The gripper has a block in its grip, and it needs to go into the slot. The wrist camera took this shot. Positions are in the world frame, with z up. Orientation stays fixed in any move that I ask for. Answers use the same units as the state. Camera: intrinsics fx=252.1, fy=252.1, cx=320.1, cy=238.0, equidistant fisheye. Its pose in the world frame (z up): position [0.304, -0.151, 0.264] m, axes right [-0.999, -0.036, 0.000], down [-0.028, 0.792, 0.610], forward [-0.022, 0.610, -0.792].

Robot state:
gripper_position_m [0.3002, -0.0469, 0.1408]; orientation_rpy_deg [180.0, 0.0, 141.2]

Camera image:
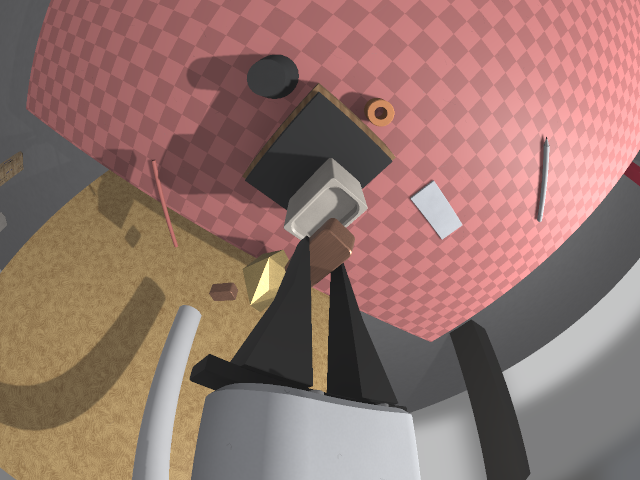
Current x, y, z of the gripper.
[0.3002, -0.0469, 0.1408]
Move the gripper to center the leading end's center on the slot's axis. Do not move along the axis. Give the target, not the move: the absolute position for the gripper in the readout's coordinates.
[0.2990, -0.0483, 0.1408]
